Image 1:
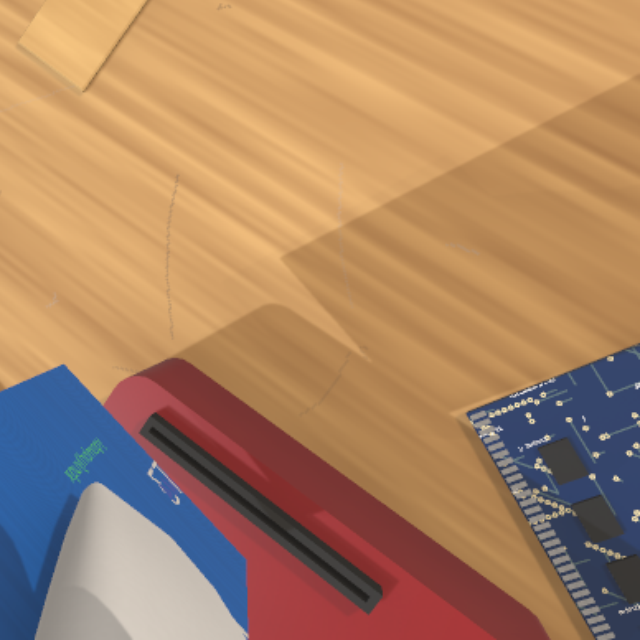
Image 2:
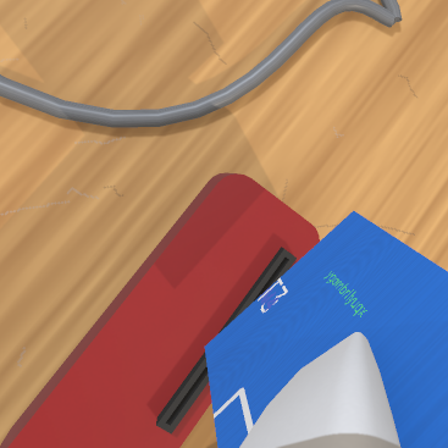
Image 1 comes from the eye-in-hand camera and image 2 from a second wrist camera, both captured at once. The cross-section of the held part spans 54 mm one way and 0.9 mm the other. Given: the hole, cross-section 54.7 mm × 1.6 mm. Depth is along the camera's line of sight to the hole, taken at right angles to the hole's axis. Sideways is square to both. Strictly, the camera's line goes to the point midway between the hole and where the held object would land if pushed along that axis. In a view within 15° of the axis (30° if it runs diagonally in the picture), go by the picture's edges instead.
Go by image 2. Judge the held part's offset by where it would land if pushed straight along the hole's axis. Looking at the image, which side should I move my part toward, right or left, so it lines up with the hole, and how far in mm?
Left, 20.4 mm
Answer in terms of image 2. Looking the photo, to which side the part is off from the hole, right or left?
Right
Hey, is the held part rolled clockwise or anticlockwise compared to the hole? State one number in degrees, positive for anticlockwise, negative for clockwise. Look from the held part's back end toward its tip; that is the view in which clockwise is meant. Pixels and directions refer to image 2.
-11
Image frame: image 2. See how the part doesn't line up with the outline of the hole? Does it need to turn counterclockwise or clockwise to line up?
counterclockwise
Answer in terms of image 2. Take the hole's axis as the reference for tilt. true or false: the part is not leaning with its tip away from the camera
true
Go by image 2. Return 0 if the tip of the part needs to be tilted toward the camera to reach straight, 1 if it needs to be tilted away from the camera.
1
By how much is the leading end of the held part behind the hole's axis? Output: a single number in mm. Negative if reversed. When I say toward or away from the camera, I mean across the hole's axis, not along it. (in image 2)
-9.9
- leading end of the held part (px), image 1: (150, 459)
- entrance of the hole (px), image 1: (252, 509)
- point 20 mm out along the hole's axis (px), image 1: (238, 545)
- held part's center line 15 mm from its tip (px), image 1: (139, 480)
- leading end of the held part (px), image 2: (282, 276)
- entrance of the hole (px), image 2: (230, 337)
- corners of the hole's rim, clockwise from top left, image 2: (283, 258), (287, 261), (172, 423), (167, 420)
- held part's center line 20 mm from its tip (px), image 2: (300, 306)
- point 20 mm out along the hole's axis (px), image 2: (239, 363)
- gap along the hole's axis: 11.0 mm
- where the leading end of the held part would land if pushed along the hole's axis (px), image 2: (274, 269)
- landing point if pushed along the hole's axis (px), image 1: (164, 446)
